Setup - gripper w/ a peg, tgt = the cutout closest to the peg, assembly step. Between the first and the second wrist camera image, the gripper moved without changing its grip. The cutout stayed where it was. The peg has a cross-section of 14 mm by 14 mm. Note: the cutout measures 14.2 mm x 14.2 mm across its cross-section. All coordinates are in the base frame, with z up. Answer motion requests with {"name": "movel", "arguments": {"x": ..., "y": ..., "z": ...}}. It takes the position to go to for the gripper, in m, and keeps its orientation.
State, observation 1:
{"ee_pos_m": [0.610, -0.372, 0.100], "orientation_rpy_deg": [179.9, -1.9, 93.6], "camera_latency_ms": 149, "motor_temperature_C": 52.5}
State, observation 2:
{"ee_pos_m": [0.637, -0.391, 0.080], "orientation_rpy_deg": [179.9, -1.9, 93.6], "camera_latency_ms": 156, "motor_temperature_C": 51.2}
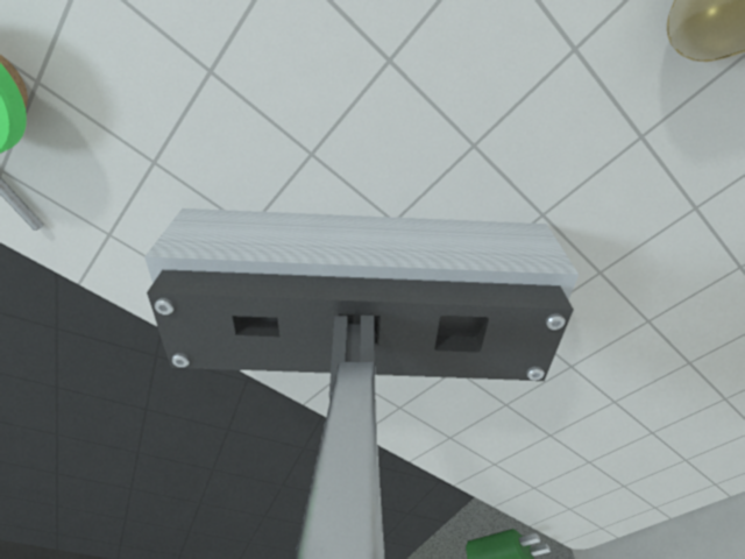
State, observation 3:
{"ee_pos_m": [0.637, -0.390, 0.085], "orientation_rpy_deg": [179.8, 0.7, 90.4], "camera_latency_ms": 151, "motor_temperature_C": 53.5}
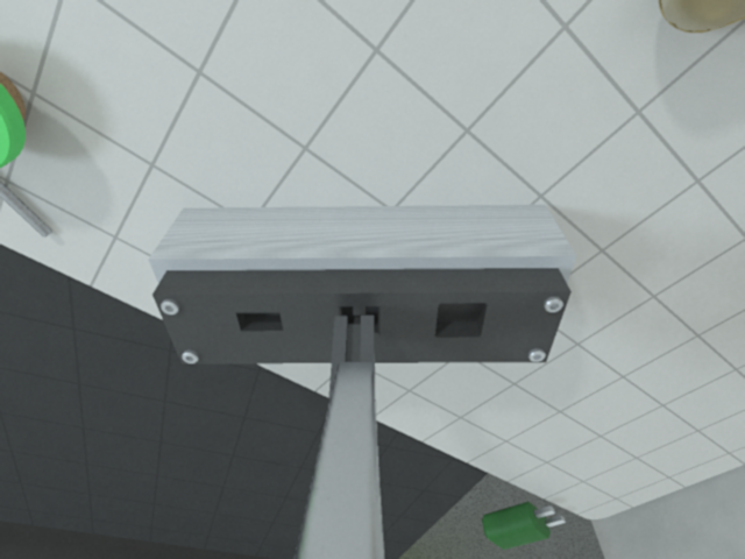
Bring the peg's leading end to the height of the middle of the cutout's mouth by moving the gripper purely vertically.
{"name": "movel", "arguments": {"x": 0.637, "y": -0.390, "z": 0.078}}
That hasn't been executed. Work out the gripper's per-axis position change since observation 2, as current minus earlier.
[0.000, 0.001, 0.005]
